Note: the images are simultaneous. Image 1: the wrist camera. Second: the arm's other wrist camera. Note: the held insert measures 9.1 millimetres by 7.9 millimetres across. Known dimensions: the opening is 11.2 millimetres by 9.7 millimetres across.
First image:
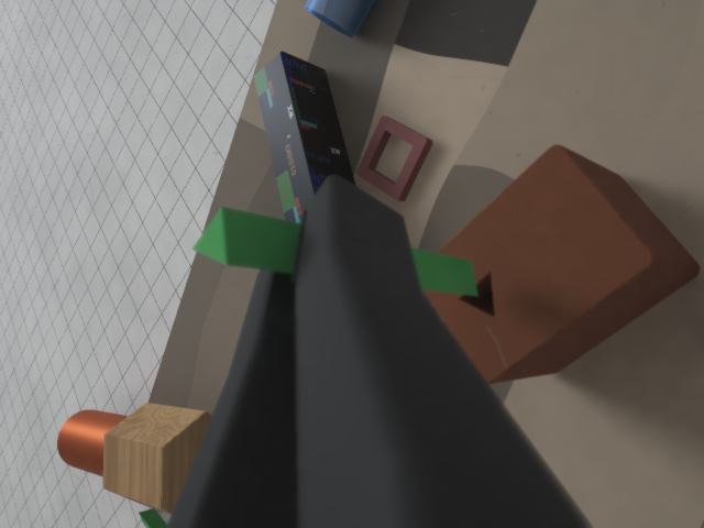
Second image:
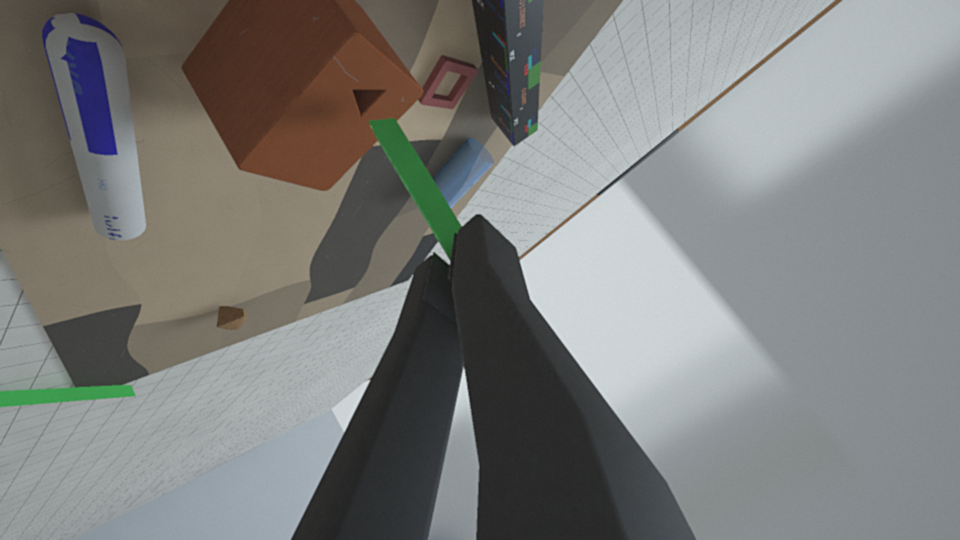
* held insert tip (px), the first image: [465, 280]
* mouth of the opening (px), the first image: [480, 296]
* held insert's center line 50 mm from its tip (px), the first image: [333, 259]
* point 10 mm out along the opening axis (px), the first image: [460, 295]
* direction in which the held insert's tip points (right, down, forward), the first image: [0.63, 0.10, 0.77]
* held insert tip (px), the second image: [379, 125]
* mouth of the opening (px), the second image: [366, 99]
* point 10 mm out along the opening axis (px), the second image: [383, 123]
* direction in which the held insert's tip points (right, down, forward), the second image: [-0.51, -0.84, 0.19]
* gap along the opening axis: 7.4 mm
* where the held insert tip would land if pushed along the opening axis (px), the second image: [367, 108]
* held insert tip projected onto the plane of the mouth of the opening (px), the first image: [480, 282]
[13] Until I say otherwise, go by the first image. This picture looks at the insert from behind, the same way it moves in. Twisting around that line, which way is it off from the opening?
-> Counterclockwise.
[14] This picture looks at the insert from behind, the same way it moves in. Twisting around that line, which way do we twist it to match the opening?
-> Clockwise.
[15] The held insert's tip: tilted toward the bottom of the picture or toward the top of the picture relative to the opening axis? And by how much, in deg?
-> down, 2°
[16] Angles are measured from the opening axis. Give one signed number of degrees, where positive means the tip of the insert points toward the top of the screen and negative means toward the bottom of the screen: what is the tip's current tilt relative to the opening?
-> -2
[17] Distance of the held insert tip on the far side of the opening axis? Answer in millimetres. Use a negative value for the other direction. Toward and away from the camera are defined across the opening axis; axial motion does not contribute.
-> 0.3
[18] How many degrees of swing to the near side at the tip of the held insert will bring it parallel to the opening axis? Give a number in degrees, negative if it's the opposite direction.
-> 2
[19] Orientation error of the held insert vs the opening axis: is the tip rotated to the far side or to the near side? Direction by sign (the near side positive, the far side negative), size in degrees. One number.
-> -2
